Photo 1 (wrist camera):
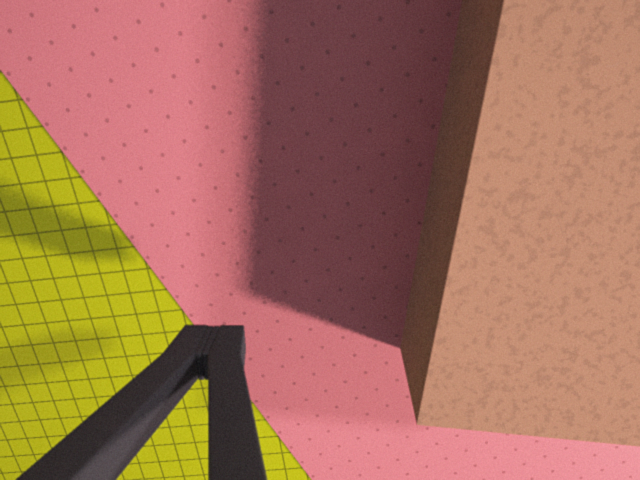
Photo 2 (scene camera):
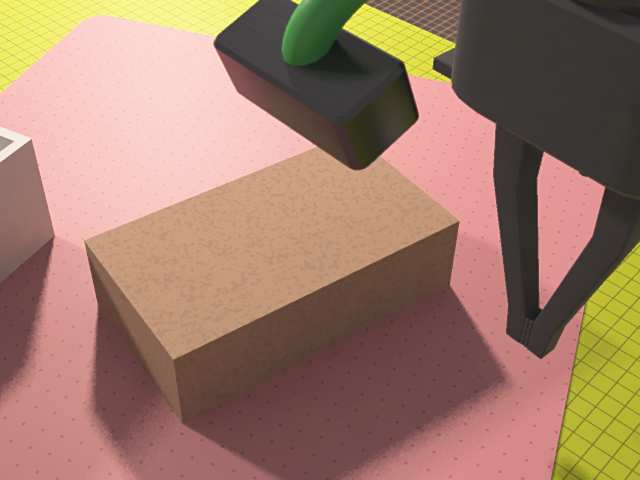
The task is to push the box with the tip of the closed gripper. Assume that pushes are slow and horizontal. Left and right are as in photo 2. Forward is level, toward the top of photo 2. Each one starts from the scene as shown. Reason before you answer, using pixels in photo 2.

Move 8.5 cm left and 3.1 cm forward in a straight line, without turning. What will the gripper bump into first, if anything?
Path of the gripper's tip: (530, 340) to (331, 288)
Height above the table: 3.1 cm to 3.1 cm
After 6.8 cm, a finger hits the box at (369, 264).
Answer: The box

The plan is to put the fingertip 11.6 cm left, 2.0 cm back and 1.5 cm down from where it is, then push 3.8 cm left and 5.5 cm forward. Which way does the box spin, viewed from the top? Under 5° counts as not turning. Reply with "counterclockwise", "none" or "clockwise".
Center of mass: (275, 263)
Path: (259, 397) to (183, 303)
Looking along the push, its line passes 4.7 cm left of the center of mass.
Pushing on the left turns it clockwise.
Answer: clockwise

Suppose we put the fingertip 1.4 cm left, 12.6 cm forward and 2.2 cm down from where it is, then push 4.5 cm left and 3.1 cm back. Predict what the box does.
Center of mass: (275, 263)
Path: (458, 195) to (379, 232)
Looking along the push, its line passes 0.1 cm right of the center of mass.
That leaves almost no lever to turn it.
Answer: It slides along with almost no turn.

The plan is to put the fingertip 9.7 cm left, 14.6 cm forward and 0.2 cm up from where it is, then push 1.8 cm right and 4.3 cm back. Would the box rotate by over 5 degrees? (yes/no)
Center of mass: (275, 263)
Path: (308, 136) to (343, 185)
Looking along the push, its line passes 4.9 cm left of the center of mass.
Pushing on the left turns it clockwise.
Answer: yes

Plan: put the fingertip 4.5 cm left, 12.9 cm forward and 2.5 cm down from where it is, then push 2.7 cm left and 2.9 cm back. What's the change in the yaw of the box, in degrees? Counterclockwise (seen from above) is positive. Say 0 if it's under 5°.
Center of mass: (275, 263)
Path: (402, 194) to (354, 228)
Looking along the push, its line passes 0.1 cm right of the center of mass.
That leaves almost no lever to turn it.
Answer: 0
